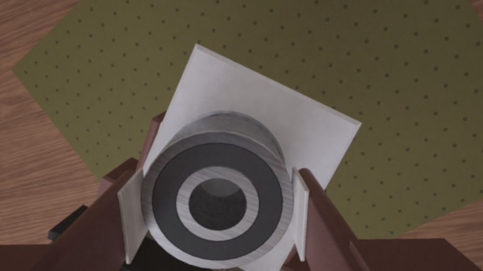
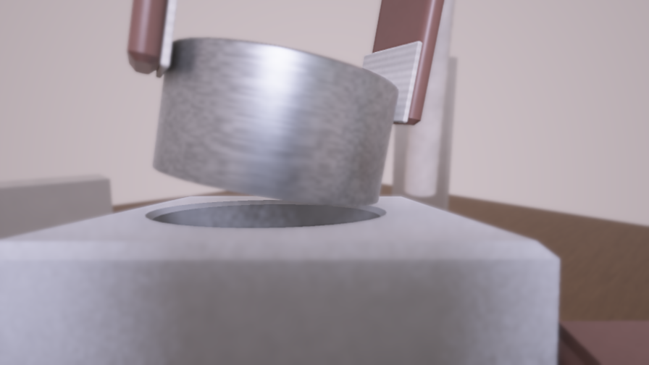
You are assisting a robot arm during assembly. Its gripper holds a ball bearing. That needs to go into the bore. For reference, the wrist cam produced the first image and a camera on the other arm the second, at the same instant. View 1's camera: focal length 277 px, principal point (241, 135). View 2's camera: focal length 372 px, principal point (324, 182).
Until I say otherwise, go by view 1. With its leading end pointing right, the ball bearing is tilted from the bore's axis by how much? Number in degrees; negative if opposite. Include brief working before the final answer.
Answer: Leading end at (221, 175)
10 mm back along its center line: (219, 189)
If it were straight, that would be at (215, 185)
The difference has a component of 4.2 px right
At about 3.43 px/mm, that's 4.2 / 3.43 = 1.2 mm
Its back end leans asin(1.2 / 10) = 7° that way, so its leading end points left
So: -7

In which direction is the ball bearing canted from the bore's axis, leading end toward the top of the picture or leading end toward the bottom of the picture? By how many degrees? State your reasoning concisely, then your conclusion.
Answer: Leading end at (221, 175)
10 mm back along its center line: (219, 189)
If it were straight, that would be at (215, 185)
The difference has a component of 4.3 px toward the bottom of the picture
At about 3.35 px/mm, that's 4.3 / 3.35 = 1.3 mm
Its back end leans asin(1.3 / 10) = 7° that way, so its leading end points toward the top of the picture
So: up, 7 degrees
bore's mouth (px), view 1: (224, 171)
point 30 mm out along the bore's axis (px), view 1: (203, 204)
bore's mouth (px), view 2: (271, 209)
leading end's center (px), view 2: (270, 180)
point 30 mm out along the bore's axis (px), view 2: (271, 43)
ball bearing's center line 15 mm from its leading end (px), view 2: (283, 97)
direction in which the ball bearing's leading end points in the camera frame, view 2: [-0.17, 0.98, 0.10]
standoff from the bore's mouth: 5.4 mm
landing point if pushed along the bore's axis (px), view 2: (270, 209)
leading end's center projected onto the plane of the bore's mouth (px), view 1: (224, 171)

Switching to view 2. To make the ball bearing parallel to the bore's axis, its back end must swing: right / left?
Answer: left
